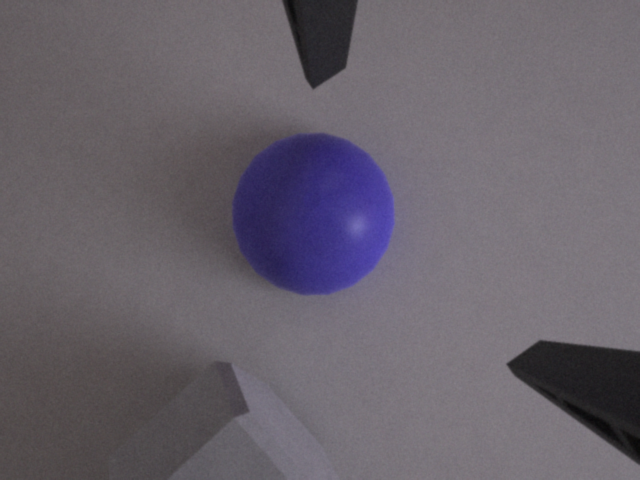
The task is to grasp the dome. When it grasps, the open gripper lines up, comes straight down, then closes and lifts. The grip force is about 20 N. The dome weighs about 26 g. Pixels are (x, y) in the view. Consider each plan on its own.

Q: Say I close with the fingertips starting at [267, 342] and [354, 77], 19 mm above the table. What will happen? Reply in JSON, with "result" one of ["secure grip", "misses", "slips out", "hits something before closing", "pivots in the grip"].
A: {"result": "slips out"}

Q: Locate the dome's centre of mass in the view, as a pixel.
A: [312, 209]

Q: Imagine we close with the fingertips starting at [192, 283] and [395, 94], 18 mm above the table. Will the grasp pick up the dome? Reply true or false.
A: false
